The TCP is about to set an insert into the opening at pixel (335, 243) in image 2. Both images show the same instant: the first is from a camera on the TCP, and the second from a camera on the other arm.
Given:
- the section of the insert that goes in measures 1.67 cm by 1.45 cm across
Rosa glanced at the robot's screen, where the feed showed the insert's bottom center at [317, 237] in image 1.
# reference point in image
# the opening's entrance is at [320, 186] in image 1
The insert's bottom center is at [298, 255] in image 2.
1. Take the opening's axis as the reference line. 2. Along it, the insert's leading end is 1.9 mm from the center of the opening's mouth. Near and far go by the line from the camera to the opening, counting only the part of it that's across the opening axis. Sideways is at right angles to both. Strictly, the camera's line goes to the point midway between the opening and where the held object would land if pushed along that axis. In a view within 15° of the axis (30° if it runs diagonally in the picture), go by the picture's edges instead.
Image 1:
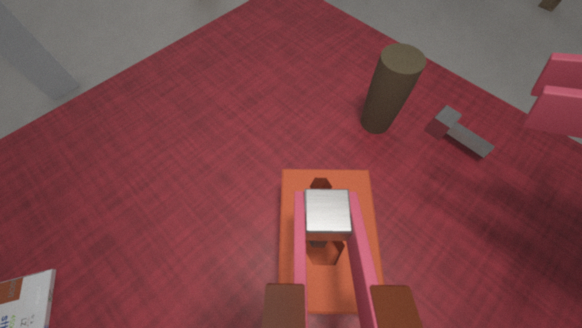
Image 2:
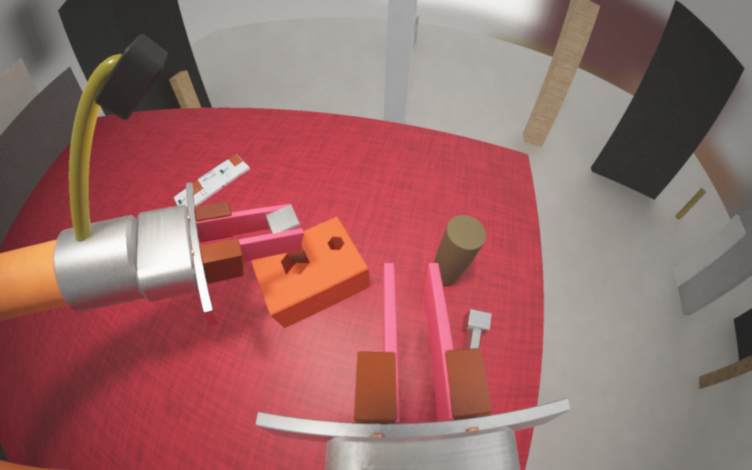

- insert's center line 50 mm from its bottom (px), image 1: [325, 215]
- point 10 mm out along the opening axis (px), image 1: [322, 181]
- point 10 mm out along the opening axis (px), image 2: [334, 237]
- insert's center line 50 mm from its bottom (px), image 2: [284, 226]
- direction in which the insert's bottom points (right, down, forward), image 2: [-0.02, 0.55, 0.84]
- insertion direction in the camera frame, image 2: [-0.02, 0.55, 0.84]
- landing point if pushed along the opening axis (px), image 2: [298, 256]
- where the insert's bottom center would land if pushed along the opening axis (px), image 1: [317, 237]

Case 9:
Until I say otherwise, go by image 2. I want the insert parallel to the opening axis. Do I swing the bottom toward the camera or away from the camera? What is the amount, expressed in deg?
0.0 degrees

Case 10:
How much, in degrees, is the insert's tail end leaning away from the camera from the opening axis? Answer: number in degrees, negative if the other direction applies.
0.0

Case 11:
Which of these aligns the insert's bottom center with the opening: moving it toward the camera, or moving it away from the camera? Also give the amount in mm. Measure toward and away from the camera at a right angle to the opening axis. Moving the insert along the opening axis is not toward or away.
away, 1.4 mm

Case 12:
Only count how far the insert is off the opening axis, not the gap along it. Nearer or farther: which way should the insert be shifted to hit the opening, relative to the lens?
Farther

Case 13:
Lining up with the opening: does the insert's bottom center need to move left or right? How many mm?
right, 39.5 mm

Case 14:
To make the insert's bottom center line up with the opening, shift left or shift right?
right
